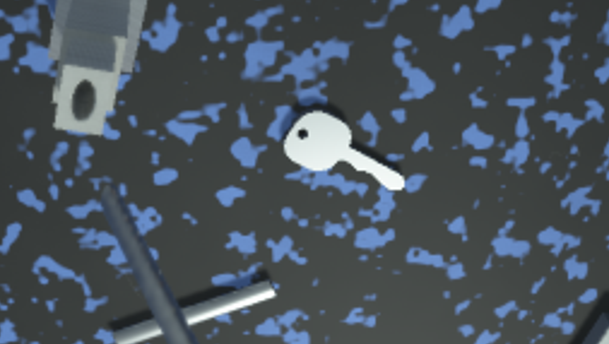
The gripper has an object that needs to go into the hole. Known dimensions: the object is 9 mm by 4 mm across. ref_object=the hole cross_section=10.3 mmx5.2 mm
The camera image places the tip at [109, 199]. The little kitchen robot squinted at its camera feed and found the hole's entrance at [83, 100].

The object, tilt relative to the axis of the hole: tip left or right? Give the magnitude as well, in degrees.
21° left
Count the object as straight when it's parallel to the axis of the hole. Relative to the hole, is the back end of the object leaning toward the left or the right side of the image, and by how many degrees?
Toward the right side, 21 degrees
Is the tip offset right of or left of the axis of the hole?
right
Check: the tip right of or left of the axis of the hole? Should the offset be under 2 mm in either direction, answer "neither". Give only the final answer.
right
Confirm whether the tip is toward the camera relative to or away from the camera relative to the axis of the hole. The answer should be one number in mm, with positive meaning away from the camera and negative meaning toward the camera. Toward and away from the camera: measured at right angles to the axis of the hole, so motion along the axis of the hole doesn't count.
7.3
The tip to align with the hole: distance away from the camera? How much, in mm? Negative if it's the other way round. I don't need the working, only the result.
-7.3
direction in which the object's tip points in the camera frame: [-0.37, -0.66, 0.66]
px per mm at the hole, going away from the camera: 4.0
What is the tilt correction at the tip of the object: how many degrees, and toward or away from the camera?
4° away from the camera
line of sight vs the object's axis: 43°
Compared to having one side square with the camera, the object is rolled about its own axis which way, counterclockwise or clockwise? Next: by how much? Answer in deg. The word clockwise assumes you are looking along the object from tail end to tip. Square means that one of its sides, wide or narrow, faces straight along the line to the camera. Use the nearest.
18° clockwise
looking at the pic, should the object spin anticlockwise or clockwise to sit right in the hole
clockwise
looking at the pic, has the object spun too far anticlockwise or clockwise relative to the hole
anticlockwise
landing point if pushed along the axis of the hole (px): [115, 133]
